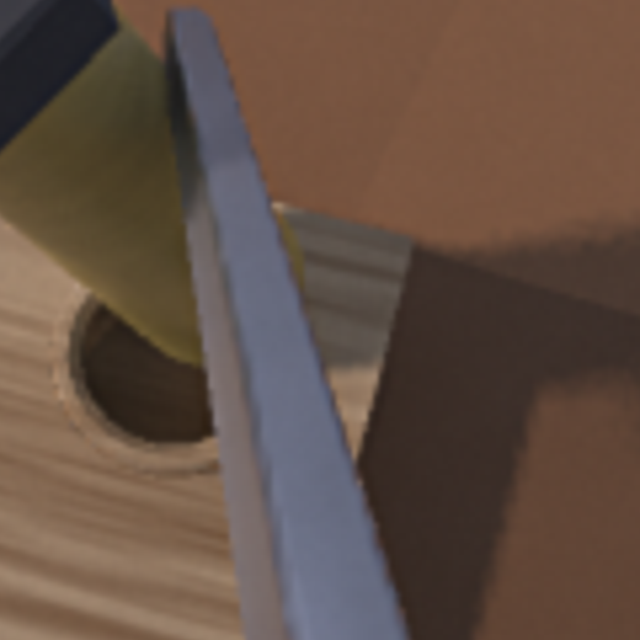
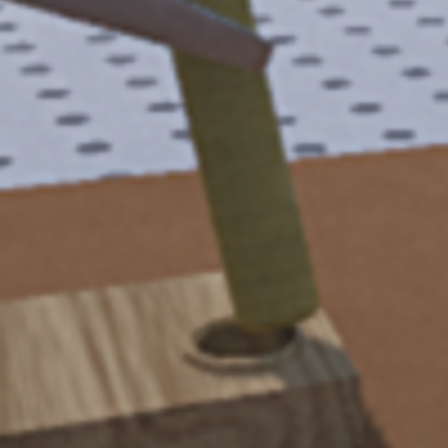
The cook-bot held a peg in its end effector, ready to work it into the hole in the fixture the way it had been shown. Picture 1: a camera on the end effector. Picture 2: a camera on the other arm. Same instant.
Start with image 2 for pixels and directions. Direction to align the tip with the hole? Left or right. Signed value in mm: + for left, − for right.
6

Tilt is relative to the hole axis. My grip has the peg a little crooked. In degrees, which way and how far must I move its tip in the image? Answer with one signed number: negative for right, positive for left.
7.9°

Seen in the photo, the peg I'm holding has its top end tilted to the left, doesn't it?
Yes

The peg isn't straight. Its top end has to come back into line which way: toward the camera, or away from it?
toward
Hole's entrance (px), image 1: [175, 352]
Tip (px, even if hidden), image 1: [220, 283]
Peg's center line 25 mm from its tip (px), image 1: [134, 195]
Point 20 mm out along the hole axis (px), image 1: [191, 286]
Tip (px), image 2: [280, 322]
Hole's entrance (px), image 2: [243, 336]
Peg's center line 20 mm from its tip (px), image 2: [251, 201]
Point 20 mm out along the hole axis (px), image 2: [232, 221]
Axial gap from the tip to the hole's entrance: 2 mm
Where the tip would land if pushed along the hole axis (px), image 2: [281, 335]
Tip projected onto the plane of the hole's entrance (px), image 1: [218, 290]
